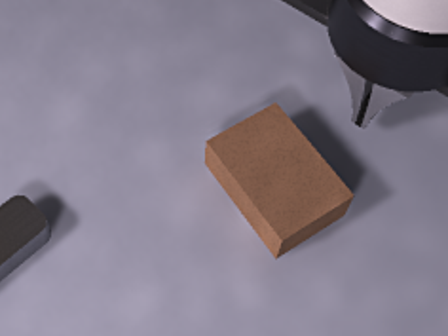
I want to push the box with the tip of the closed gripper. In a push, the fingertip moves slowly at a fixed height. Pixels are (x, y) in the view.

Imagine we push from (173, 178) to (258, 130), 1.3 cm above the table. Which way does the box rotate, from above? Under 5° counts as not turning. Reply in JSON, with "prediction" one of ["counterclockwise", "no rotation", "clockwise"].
{"prediction": "clockwise"}
